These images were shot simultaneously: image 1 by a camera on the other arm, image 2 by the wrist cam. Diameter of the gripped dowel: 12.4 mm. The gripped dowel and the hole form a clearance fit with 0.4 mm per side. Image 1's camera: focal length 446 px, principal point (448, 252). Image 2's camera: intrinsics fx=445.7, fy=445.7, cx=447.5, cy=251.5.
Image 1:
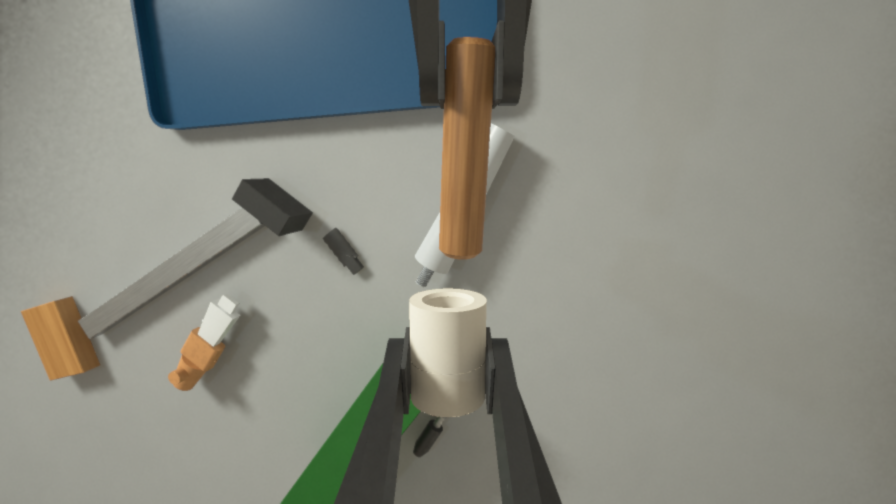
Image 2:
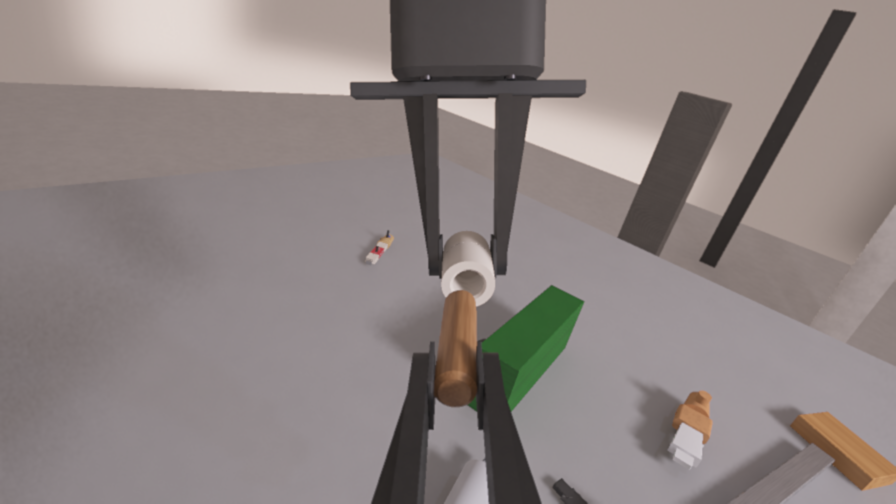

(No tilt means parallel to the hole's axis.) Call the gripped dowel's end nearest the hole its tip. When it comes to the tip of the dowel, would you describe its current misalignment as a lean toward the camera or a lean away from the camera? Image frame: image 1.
Away
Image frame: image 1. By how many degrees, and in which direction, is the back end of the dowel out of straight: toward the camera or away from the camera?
7°, toward the camera
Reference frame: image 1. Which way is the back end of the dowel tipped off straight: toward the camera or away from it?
The back end is tipped toward the camera.
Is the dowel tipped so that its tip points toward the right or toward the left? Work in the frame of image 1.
Its tip points toward the left.
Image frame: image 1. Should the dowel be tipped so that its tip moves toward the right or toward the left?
Its tip should move toward the right.
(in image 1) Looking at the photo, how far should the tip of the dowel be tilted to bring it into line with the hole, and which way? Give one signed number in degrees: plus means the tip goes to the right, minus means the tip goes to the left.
2°
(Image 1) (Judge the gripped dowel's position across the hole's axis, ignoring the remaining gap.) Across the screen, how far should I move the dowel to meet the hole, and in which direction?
3.5 mm to the left
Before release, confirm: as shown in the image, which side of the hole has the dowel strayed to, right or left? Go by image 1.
Right
